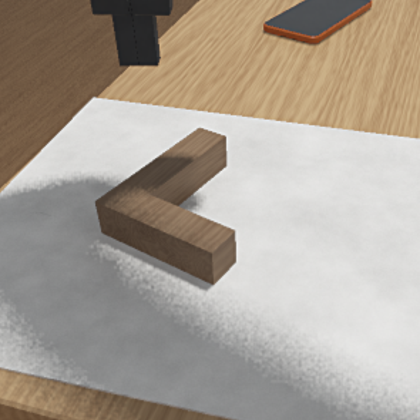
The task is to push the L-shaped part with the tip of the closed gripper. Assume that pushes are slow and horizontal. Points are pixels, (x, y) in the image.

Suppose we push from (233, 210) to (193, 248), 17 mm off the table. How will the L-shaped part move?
It slides, and turns clockwise by about 25° (seen from above).
